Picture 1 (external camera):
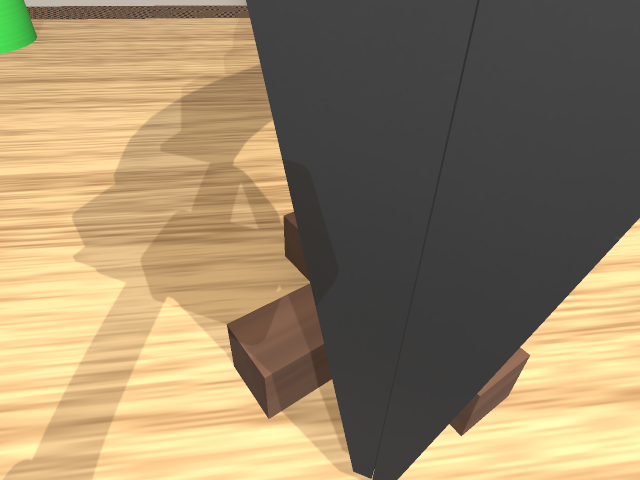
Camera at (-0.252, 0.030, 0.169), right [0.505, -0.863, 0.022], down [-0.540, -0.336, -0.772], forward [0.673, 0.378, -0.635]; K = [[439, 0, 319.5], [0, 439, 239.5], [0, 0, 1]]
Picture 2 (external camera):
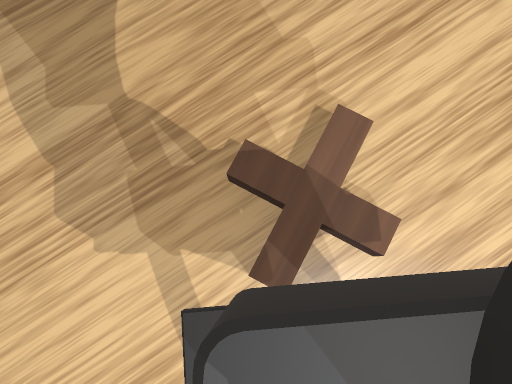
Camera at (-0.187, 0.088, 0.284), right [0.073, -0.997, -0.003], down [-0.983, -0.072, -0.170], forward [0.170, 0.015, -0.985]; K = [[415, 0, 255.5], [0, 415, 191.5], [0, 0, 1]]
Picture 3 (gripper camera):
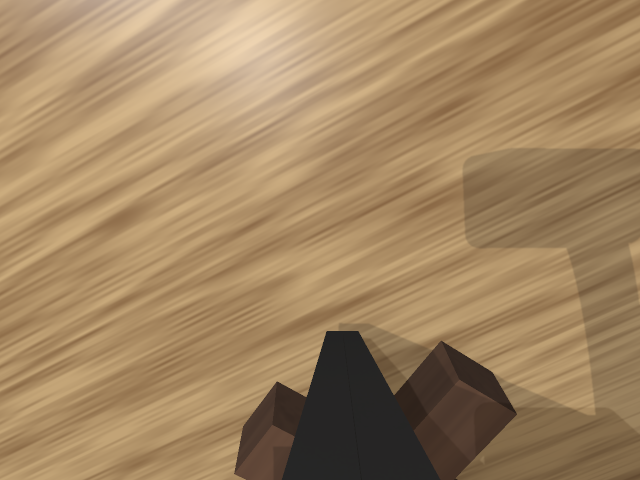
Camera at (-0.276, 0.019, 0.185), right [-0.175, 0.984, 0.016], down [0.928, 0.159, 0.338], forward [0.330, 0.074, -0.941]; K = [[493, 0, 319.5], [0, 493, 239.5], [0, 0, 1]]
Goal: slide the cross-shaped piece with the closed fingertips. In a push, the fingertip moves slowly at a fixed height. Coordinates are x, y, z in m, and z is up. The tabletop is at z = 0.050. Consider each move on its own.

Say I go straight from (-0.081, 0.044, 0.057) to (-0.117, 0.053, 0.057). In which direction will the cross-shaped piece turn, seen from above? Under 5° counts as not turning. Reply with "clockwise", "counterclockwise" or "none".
none

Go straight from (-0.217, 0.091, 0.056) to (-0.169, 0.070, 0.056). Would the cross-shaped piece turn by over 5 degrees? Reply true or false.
false
